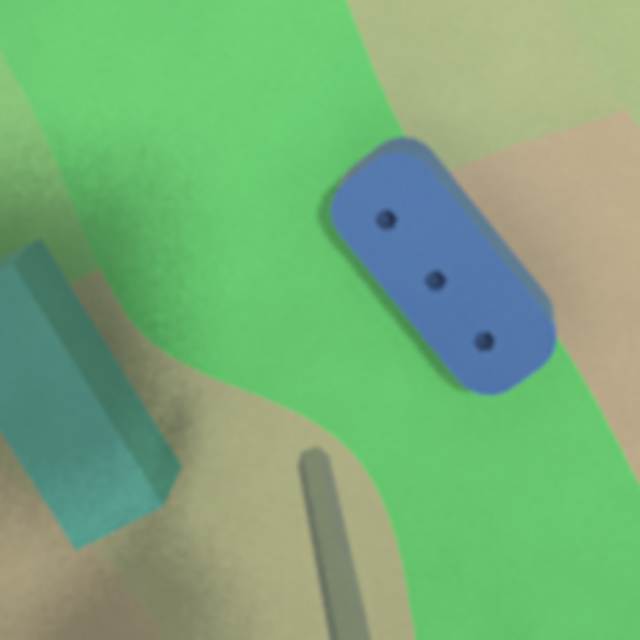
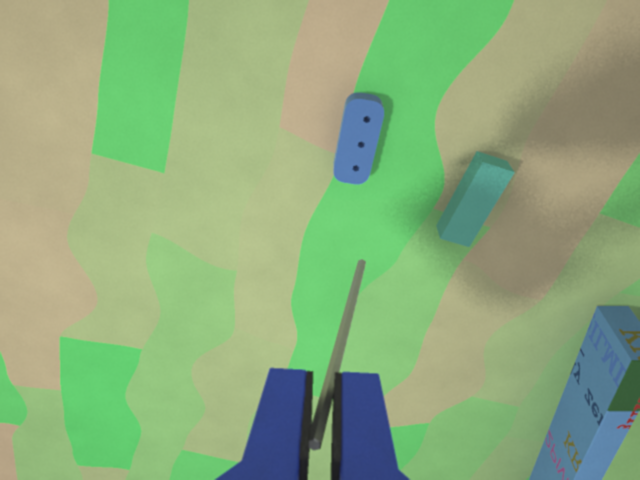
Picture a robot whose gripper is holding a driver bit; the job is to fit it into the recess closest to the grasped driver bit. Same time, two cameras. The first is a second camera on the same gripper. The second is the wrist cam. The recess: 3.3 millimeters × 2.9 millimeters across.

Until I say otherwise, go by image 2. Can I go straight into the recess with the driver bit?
No. Tilt the driver bit's rear end 8° right and 12° away from the camera, pivoting on its tip. Turn it 7° clockwise, as seen from its rear end. Then push it straight in.

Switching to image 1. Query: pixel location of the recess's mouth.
(386, 220)

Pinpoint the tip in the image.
(313, 459)

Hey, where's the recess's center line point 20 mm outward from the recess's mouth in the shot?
(371, 270)

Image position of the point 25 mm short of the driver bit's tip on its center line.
(347, 624)

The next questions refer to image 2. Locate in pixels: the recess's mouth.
(355, 168)

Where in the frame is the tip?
(361, 262)

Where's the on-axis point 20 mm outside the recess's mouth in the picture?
(357, 190)

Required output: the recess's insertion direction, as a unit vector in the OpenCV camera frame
[0.03, -0.57, 0.82]

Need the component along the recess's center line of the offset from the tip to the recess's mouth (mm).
70 mm

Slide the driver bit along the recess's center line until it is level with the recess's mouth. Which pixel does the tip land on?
(355, 168)

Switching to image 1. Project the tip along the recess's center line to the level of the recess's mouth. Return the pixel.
(386, 219)
